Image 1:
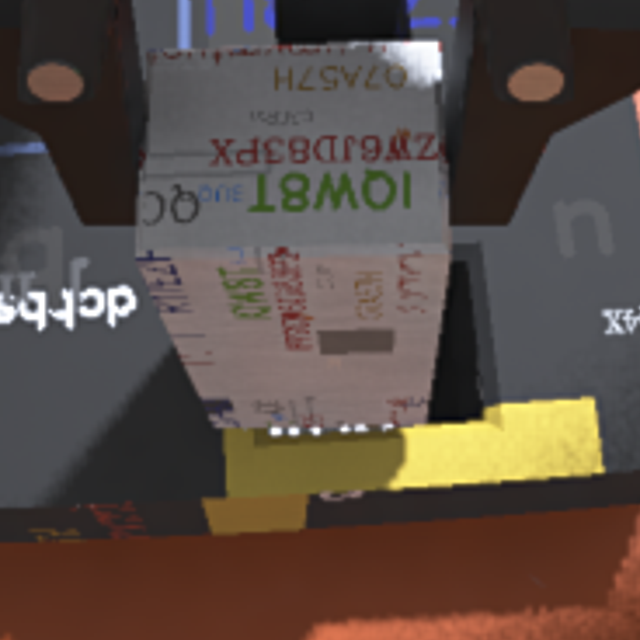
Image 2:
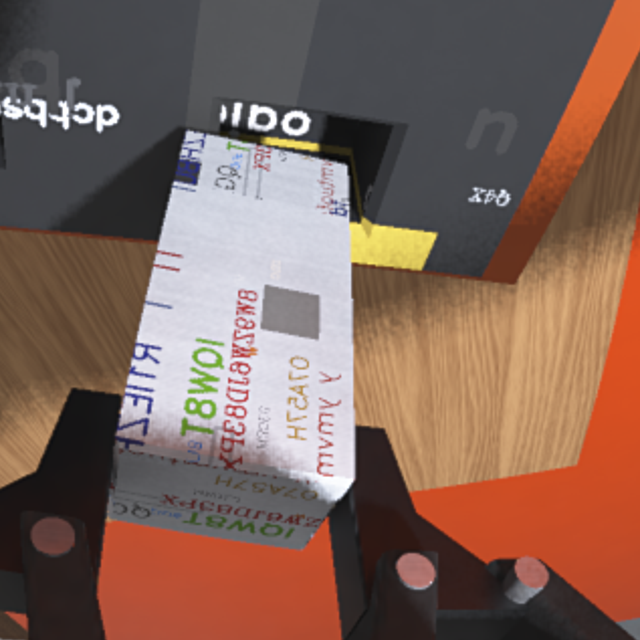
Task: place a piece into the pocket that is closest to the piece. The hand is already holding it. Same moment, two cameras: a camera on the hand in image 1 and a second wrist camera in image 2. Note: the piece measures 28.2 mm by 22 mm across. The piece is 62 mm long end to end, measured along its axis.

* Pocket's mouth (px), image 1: (371, 341)
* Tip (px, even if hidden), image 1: (319, 350)
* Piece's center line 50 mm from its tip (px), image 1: (298, 196)
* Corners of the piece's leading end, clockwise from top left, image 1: (224, 282), (414, 279), (419, 421), (221, 424)
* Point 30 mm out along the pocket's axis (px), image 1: (389, 260)
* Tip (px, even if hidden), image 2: (254, 192)
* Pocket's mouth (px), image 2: (297, 173)
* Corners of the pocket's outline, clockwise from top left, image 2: (222, 107), (395, 131), (361, 230), (207, 212)
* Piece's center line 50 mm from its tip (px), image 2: (228, 429)
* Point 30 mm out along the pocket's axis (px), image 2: (305, 293)
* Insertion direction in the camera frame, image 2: [0.00, -0.75, 0.66]
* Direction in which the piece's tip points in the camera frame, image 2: [0.07, -0.74, 0.67]
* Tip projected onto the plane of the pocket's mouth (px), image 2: (254, 177)
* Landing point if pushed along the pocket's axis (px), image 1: (318, 360)
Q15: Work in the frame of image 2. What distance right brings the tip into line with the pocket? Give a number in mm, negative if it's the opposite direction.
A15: 8.0
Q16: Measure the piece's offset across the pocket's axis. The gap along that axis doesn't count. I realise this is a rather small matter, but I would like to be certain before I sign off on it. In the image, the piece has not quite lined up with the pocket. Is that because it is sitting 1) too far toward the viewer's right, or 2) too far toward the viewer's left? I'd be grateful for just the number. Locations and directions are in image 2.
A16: 2
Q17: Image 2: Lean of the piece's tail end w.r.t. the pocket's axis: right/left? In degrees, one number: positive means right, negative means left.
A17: -4
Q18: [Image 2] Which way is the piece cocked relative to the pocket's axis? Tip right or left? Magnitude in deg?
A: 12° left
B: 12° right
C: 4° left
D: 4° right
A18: D
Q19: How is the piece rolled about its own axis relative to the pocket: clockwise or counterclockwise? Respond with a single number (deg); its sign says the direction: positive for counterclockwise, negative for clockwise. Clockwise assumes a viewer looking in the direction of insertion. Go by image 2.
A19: -4
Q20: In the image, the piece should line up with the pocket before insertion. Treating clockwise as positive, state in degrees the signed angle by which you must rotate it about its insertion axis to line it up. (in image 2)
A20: -4°
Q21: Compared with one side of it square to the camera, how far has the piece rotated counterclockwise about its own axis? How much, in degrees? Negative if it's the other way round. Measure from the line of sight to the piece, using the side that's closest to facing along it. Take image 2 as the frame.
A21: -7
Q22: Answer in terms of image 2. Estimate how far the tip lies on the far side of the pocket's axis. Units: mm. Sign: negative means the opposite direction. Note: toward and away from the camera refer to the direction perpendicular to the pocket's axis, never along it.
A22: 0.8
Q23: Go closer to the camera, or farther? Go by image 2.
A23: Closer.
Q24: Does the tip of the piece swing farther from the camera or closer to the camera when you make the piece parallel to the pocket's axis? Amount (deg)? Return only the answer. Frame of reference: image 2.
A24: Closer, 1°
